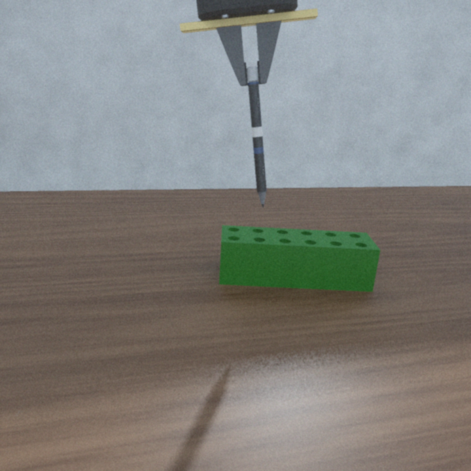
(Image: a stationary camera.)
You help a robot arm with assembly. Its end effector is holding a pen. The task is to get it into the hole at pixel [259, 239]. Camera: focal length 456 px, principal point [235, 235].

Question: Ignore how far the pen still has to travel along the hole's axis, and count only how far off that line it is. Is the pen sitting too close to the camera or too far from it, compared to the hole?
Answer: Too close
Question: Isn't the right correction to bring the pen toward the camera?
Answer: No
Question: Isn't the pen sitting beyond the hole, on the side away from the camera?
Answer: No
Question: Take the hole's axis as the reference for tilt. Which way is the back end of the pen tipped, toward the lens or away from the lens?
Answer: Away from the lens
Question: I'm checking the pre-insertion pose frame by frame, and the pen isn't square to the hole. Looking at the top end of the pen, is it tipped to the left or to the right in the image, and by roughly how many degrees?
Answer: To the left, about 9°
